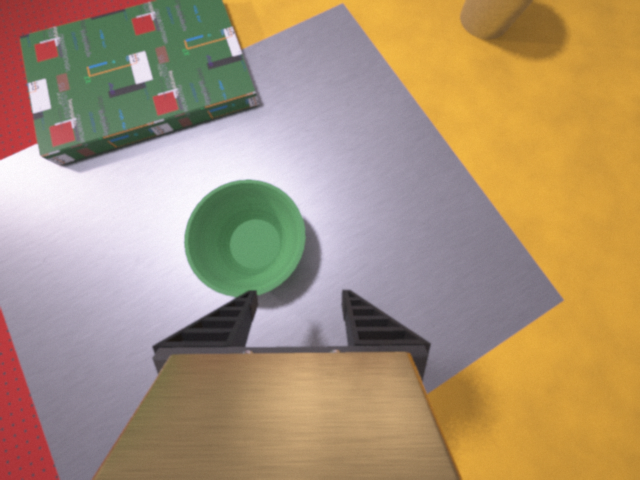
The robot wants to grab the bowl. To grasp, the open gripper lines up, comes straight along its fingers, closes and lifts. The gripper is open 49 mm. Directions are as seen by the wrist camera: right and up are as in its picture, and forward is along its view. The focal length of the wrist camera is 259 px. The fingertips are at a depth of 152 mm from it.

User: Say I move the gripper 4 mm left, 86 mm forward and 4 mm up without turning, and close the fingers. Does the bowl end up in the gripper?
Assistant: No

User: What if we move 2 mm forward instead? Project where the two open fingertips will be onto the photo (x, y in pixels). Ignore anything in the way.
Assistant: (258, 296) and (341, 296)

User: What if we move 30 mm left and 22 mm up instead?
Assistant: (206, 259) and (290, 259)
